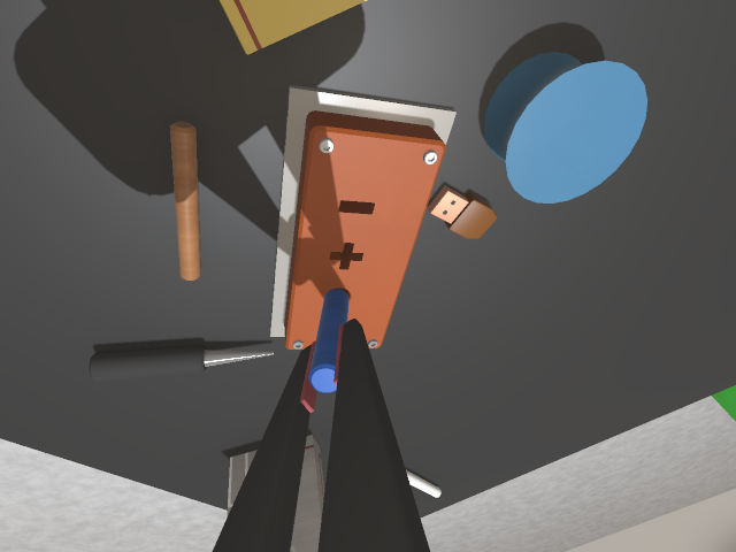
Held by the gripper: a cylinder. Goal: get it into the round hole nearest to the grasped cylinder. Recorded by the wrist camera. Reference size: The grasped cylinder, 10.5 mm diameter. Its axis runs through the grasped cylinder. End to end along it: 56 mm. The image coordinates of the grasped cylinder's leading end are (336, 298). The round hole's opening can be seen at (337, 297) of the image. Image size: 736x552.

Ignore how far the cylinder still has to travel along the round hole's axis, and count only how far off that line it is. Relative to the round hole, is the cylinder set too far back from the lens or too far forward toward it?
Too far forward toward the lens, 1.2 mm.
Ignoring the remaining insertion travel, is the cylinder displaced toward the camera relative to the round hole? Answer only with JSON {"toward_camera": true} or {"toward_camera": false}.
{"toward_camera": true}
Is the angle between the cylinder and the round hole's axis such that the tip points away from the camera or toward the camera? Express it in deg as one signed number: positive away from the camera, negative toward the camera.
20
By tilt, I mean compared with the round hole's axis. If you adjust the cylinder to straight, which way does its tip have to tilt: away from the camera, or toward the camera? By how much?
Toward the camera, 20 degrees
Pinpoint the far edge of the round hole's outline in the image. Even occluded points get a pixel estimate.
(339, 306)
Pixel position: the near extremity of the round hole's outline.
(336, 288)
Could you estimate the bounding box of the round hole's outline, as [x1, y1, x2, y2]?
[325, 288, 350, 306]
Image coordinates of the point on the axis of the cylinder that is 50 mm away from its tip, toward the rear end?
(327, 368)
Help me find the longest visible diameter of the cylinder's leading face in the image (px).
20 px
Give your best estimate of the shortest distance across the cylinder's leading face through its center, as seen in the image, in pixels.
18 px
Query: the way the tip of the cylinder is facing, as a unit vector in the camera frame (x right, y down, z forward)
[0.00, -0.38, 0.92]
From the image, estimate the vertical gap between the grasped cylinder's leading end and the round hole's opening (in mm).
1.7 mm
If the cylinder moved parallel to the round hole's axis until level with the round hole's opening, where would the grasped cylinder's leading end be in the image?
(336, 296)
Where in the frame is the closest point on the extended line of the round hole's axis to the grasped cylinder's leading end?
(338, 300)
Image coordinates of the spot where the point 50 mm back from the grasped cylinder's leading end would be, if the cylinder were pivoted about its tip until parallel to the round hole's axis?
(357, 401)
